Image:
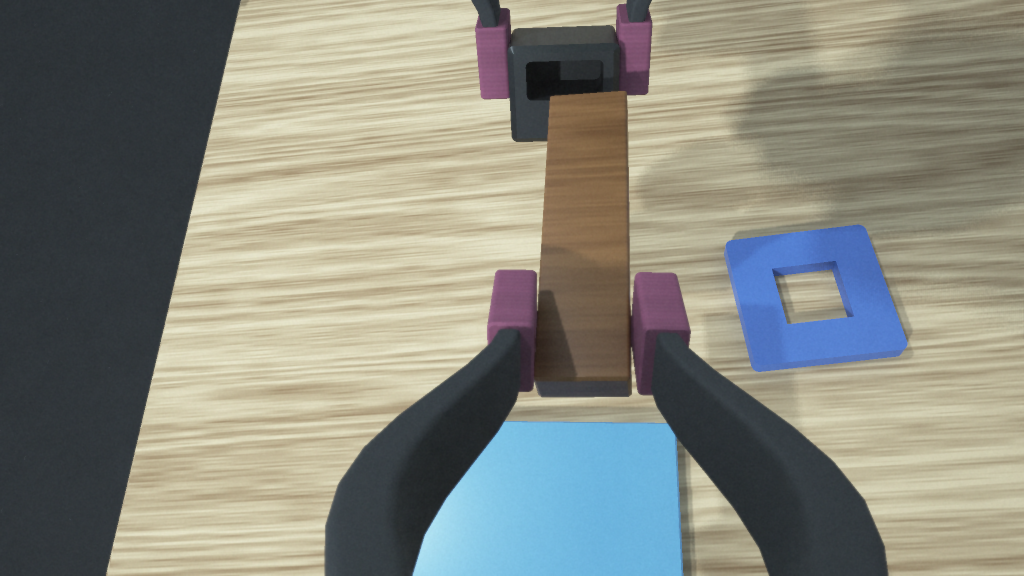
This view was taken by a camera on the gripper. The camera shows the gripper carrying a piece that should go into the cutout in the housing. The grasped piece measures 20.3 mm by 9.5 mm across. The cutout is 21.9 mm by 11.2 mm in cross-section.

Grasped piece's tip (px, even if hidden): (589, 104)
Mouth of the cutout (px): (564, 80)
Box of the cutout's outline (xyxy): [525, 59, 603, 100]
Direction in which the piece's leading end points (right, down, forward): [0.07, -0.85, 0.52]
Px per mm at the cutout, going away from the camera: 3.5

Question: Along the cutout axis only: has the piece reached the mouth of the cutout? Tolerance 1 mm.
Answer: No
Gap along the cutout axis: 15 mm
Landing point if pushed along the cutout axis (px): (587, 87)
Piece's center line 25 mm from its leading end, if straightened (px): (592, 137)

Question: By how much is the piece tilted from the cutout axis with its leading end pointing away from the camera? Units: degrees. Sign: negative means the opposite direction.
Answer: -27

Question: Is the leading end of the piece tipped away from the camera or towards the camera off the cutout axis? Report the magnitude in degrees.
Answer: 27 degrees towards

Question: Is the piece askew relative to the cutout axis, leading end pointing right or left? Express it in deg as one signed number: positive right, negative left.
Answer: 3

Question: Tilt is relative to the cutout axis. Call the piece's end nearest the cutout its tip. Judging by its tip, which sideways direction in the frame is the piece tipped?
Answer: Right

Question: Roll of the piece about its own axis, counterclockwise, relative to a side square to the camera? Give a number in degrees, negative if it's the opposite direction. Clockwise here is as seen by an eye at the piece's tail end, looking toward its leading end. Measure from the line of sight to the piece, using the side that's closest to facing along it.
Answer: 5

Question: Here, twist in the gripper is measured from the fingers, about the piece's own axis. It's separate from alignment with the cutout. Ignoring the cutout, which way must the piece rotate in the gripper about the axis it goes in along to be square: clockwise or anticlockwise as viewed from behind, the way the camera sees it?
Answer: clockwise

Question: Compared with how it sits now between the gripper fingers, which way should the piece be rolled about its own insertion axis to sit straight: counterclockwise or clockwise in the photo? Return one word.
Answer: clockwise

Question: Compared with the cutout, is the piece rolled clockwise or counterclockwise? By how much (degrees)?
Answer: 5 degrees counterclockwise

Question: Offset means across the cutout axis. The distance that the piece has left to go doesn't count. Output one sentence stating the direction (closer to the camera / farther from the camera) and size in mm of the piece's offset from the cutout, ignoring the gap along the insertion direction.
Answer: The piece is 3 mm farther from the camera.

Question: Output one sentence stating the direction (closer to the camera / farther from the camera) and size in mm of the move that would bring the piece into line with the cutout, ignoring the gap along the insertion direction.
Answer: Move it 3 mm closer to the camera.
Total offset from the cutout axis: 7 mm
